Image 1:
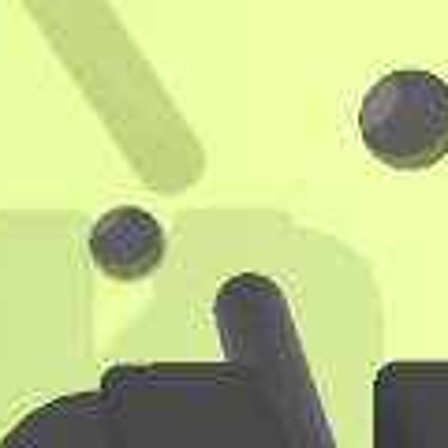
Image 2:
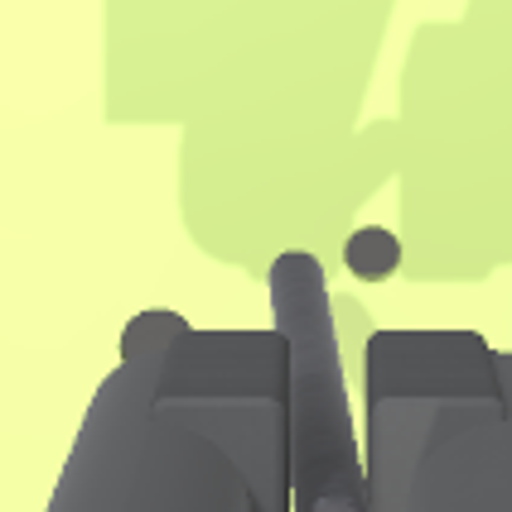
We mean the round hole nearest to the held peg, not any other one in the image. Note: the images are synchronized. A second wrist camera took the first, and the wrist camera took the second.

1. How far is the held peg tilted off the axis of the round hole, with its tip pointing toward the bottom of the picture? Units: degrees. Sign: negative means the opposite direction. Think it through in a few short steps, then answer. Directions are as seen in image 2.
Tip at (296,275)
30 mm back along its center line: (314,396)
If it were straight, that would be at (289,361)
The difference has a component of 35.9 px toward the bottom of the picture
At about 12.1 px/mm, that's 35.9 / 12.1 = 3.0 mm
Its tail end leans asin(3.0 / 30) = 6° that way, so its tip points toward the top of the picture
So: -6
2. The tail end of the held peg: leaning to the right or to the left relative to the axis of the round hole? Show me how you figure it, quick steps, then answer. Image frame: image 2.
Tip at (296,275)
30 mm back along its center line: (314,396)
If it were straight, that would be at (289,361)
The difference has a component of 24.3 px to the right
At about 12.22 px/mm, that's 24.3 / 12.22 = 2.0 mm
Its tail end leans asin(2.0 / 30) = 4° that way, so its tip points to the left
So: right
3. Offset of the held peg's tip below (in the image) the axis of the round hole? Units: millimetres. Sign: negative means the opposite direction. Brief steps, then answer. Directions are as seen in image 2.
Tip at (296,275), round hole at (373,255)
Gap along the axis ≈ 10.6 mm
Pushed straight in, it lands at (297,251)
Its miss has a component of 3.6 px toward the top of the picture
Scale that way ≈ 9.66 px/mm
Offset = 3.6 / 9.66 = 0.4 mm
So: -0.4
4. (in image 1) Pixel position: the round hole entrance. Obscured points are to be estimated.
(127,244)
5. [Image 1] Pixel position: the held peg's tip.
(250,309)
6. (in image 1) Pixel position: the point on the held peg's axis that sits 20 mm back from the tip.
(282,417)
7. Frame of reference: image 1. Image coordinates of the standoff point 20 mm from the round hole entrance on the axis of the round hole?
(161,366)
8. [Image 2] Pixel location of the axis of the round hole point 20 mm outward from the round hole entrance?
(378,303)
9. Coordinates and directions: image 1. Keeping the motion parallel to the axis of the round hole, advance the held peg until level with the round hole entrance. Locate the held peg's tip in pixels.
(226,248)
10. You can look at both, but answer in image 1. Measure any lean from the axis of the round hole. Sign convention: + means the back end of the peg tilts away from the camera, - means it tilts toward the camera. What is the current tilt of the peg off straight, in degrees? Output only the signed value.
-7
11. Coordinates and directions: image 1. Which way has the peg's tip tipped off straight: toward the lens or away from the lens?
Away from the lens, by 7°.
